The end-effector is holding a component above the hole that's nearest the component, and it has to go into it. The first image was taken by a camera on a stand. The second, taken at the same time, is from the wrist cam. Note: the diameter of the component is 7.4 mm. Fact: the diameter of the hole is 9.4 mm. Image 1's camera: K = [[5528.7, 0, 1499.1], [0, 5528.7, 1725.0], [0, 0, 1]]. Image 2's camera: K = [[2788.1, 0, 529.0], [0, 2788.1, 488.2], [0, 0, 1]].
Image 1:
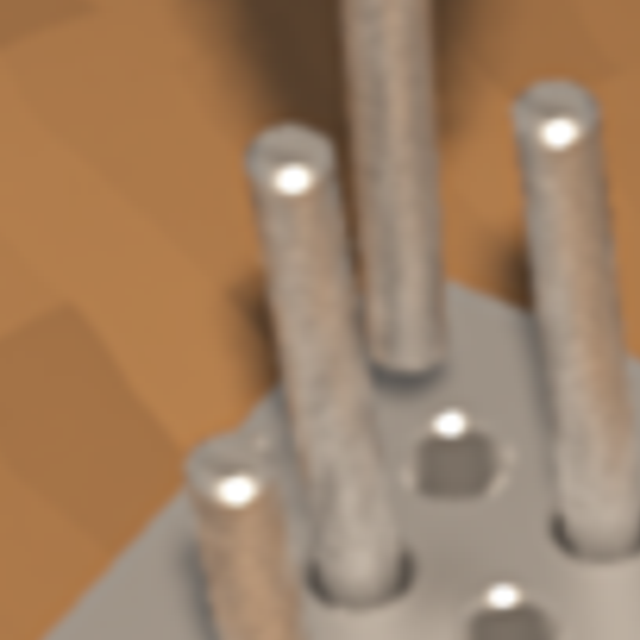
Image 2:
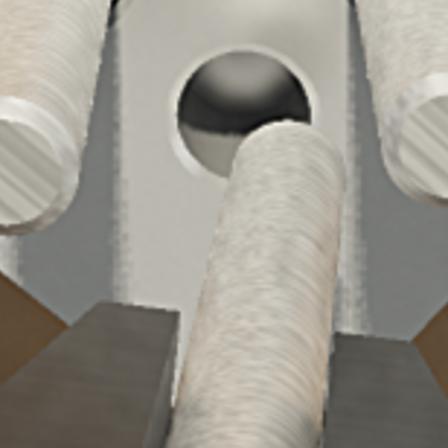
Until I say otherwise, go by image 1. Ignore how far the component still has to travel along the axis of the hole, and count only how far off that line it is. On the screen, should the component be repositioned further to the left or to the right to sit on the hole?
It should be repositioned further to the right.
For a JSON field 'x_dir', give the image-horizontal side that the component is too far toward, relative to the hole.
left
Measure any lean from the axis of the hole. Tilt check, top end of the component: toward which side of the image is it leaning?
Right
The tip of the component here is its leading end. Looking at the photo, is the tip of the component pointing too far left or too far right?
It's pointing too far left.
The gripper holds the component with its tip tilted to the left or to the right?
The tip is tilted to the left.
